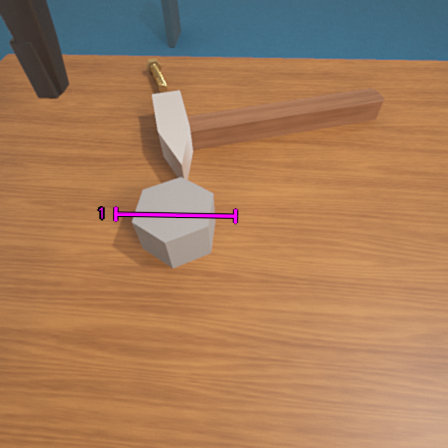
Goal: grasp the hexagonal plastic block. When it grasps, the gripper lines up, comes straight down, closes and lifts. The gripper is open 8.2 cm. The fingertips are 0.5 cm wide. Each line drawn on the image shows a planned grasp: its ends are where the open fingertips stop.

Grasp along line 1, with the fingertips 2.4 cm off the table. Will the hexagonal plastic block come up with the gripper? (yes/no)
yes

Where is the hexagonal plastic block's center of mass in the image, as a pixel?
[177, 221]
